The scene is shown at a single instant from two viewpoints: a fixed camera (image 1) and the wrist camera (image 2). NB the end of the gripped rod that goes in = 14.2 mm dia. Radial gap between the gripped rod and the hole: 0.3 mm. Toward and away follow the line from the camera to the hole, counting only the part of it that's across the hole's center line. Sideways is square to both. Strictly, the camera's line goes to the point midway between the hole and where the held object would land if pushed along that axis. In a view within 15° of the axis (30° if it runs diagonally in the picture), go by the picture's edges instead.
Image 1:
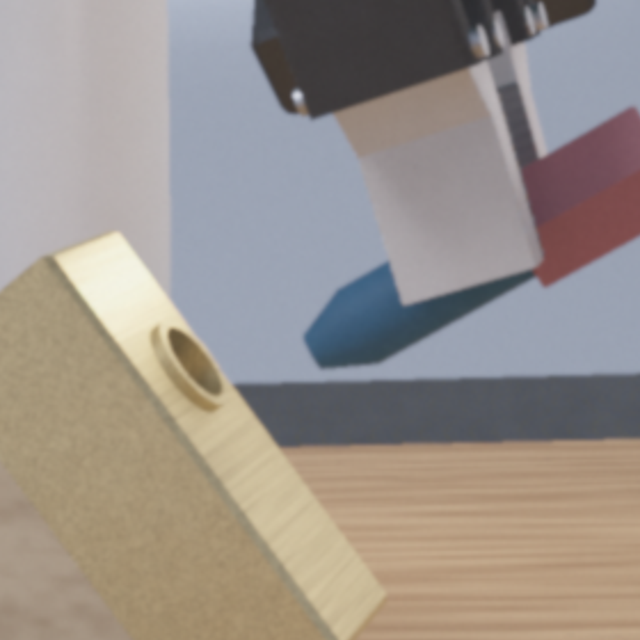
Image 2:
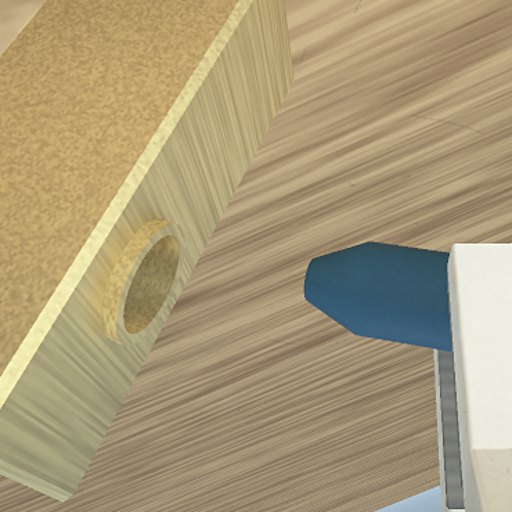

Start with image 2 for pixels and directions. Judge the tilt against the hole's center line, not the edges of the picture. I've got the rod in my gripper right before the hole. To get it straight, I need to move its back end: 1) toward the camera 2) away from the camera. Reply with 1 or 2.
2

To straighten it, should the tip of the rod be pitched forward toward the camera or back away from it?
The tip should be pitched forward toward the camera.

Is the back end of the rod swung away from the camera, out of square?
No

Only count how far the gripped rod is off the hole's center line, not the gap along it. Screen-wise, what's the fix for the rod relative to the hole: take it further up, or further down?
Take it further down on the screen.

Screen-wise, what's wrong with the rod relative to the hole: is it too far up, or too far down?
It's too far up on the screen.

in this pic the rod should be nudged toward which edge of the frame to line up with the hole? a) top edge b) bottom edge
b

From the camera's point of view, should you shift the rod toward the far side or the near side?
The near side

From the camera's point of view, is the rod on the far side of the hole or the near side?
The far side

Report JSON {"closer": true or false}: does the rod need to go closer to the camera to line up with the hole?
{"closer": true}

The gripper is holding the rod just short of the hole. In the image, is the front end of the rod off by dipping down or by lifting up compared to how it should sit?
down

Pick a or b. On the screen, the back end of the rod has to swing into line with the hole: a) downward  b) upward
a
